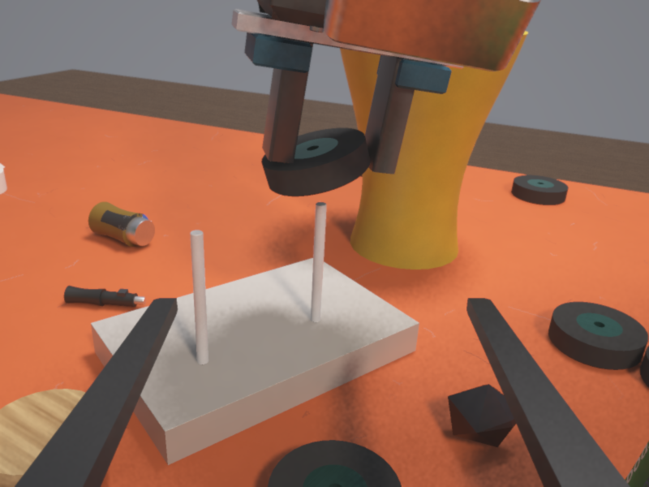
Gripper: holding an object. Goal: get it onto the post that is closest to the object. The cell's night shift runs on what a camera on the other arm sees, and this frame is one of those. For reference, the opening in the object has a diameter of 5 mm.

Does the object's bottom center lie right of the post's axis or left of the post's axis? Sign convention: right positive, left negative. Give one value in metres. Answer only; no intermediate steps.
-0.0013

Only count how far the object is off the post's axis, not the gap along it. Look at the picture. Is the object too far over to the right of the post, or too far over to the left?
left
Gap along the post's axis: 0.0116 m
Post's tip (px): (321, 203)
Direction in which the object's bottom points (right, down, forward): [0.23, 0.85, 0.47]
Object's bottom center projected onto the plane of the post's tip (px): (318, 200)

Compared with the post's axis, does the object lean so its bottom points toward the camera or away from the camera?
Away

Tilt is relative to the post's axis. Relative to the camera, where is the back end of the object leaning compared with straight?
Toward the camera
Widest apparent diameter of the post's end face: 11 px
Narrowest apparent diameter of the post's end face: 4 px
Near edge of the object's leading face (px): (319, 194)
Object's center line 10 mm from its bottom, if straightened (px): (320, 149)

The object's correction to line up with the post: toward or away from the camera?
Toward

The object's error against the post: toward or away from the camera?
Away
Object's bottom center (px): (319, 173)
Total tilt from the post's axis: 17 degrees
